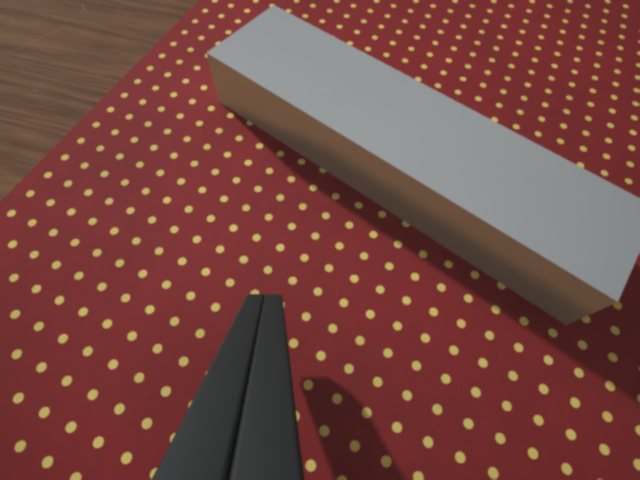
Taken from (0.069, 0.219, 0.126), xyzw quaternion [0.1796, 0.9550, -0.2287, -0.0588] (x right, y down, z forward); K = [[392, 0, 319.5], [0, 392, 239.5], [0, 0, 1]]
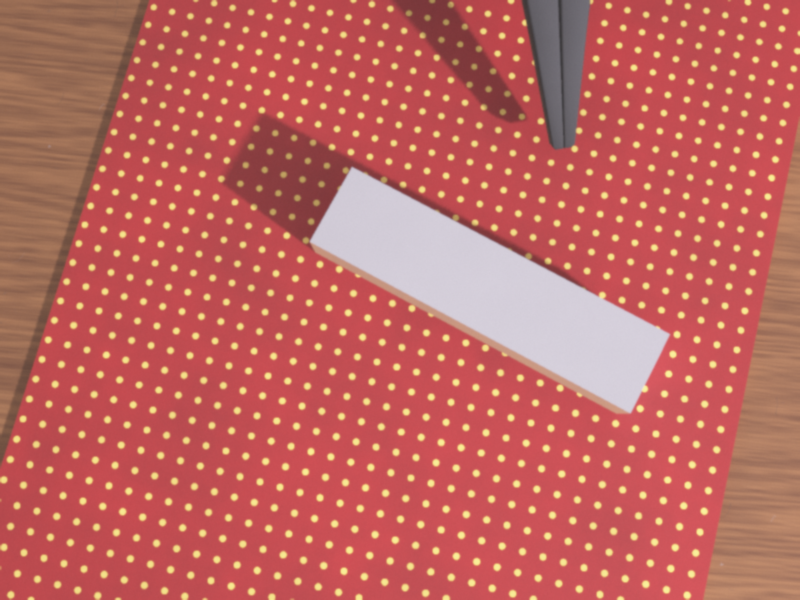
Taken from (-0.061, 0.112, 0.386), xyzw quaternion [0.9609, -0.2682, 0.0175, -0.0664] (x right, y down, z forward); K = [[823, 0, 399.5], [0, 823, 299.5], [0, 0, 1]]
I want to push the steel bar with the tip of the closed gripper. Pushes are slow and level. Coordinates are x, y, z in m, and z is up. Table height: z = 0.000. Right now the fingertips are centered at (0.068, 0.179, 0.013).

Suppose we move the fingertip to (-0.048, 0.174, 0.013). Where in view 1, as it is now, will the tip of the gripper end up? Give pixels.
(565, 178)

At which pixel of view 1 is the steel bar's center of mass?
(402, 146)

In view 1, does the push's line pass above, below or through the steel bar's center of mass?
Below it

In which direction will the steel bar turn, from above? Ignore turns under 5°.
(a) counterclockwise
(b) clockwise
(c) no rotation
a
